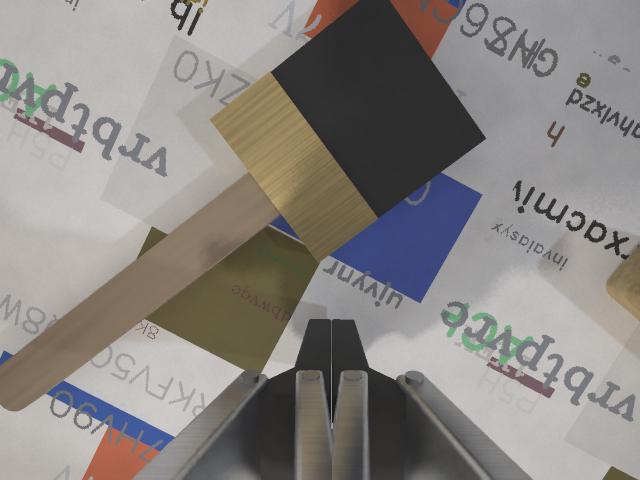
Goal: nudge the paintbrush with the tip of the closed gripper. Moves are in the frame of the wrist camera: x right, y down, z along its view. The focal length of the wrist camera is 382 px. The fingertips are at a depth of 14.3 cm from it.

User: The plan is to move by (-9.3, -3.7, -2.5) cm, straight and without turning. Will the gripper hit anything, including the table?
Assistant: No.
